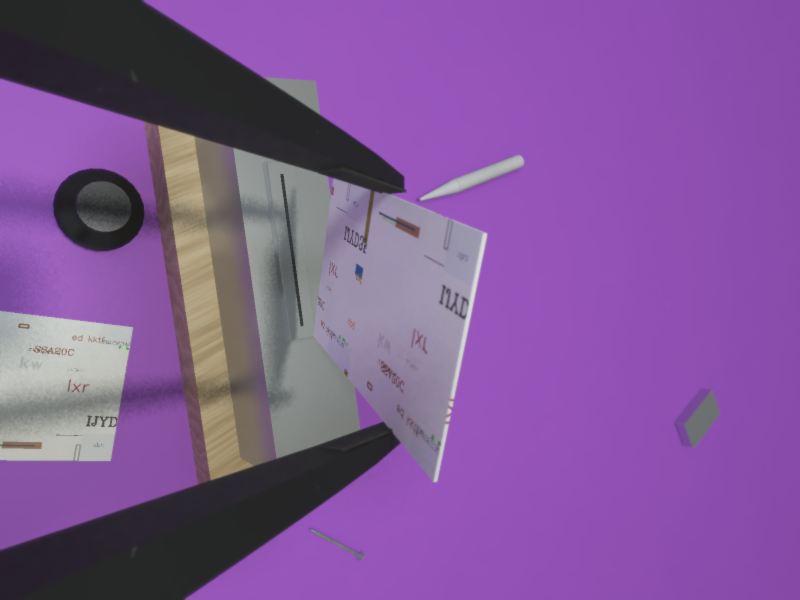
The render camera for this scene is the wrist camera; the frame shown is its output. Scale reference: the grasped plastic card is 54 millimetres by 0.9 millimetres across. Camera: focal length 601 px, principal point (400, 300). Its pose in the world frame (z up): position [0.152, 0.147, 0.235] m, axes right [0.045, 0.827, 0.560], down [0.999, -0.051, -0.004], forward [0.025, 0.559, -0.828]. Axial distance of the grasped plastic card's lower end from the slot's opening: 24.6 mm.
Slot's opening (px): (292, 250)
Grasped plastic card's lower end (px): (324, 257)
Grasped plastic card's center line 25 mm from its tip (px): (351, 279)
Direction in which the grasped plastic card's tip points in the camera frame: [-0.42, -0.31, 0.85]
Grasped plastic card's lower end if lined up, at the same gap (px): (323, 245)
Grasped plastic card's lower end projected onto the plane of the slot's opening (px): (292, 261)
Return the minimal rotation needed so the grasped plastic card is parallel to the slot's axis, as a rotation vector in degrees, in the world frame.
[-8, -18, 0]
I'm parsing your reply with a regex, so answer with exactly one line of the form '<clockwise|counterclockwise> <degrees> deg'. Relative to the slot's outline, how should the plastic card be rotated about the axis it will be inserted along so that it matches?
counterclockwise 8 deg
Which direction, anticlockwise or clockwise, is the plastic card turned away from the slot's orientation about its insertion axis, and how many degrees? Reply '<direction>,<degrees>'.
clockwise,8
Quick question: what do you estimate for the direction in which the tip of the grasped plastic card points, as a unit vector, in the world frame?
[-0.31, 0.14, -0.94]
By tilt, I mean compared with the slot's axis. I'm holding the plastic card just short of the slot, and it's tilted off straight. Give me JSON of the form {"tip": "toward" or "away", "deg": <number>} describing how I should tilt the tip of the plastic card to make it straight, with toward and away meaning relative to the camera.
{"tip": "toward", "deg": 11}
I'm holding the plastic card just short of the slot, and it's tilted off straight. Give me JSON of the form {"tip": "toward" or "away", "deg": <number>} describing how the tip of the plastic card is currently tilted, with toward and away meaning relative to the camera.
{"tip": "away", "deg": 11}
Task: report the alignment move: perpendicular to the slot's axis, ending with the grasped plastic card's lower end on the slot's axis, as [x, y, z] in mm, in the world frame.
[-3.8, -0.1, 0.0]
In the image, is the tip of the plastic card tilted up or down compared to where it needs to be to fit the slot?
up
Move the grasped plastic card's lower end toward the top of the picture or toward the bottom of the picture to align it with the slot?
Up
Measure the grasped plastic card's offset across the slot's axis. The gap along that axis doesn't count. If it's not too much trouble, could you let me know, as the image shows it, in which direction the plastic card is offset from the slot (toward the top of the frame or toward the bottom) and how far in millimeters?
Toward the bottom of the frame, 3.7 mm
